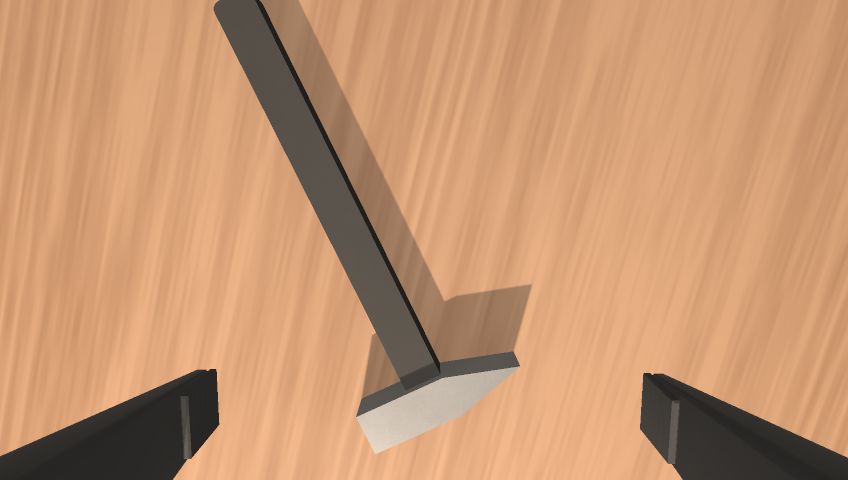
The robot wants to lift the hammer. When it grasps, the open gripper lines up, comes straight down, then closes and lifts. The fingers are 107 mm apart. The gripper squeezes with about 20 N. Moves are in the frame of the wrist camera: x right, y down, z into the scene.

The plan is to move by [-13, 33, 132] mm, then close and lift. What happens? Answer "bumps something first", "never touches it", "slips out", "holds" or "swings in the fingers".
holds

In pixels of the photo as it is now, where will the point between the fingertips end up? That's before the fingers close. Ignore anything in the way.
[400, 385]

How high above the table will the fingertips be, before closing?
11 mm

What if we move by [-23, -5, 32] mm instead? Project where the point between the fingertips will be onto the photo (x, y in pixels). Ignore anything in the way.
[355, 351]

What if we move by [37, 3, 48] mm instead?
[535, 365]
